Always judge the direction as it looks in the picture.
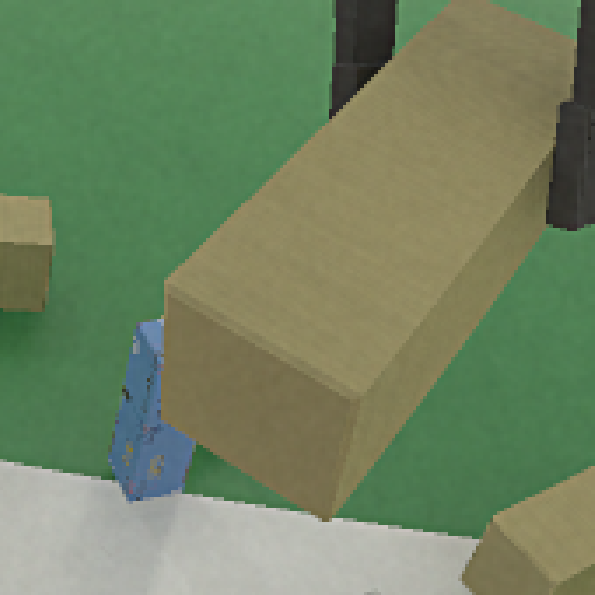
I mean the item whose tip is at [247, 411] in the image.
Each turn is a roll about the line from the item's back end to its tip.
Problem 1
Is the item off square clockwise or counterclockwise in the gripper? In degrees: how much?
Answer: clockwise, 18 degrees
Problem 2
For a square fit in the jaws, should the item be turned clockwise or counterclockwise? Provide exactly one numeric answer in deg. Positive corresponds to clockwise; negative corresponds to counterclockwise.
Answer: -18
